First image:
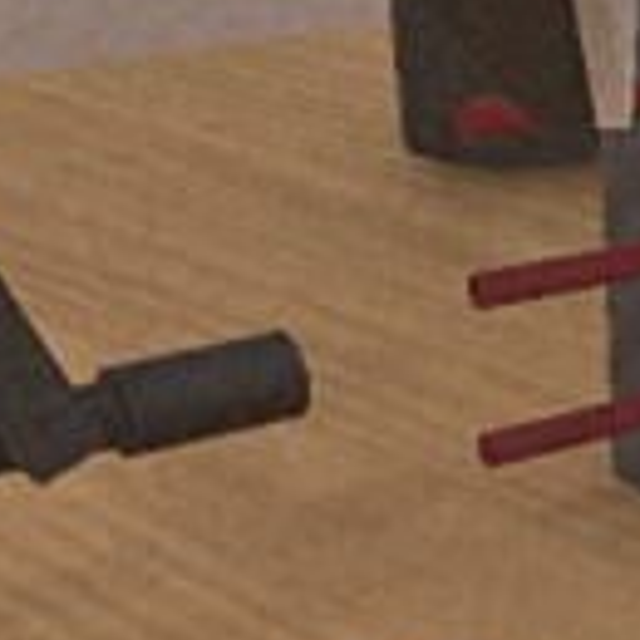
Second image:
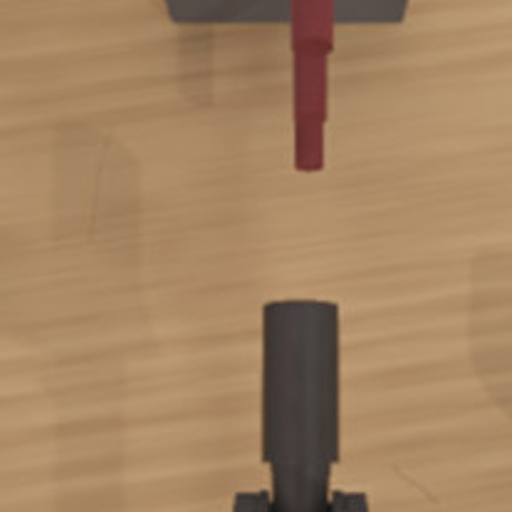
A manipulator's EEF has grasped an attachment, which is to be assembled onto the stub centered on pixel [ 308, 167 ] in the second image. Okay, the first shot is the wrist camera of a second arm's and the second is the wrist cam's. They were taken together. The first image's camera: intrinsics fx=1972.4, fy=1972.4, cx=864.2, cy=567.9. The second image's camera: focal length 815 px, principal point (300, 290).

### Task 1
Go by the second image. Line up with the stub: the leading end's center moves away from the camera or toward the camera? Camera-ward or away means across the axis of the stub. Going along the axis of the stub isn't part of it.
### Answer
away
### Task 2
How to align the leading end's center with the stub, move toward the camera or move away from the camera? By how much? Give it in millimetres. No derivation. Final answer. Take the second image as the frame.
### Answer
17.0 mm away
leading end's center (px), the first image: (291, 373)
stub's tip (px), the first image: (486, 451)
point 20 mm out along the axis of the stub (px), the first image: (358, 483)
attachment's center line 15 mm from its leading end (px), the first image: (181, 398)
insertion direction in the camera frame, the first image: [0.77, -0.26, 0.59]
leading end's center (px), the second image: (300, 304)
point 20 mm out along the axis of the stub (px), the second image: (309, 277)
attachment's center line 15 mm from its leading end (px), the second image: (300, 403)
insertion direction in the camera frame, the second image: [0.00, -0.99, 0.16]
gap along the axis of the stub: 27.2 mm
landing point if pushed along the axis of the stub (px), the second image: (300, 134)
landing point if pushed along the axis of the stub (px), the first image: (473, 335)
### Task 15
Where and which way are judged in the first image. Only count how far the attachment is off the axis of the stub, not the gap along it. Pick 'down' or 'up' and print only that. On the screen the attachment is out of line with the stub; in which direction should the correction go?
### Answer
down
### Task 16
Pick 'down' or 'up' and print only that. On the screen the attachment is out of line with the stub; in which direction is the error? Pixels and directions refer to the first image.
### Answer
up
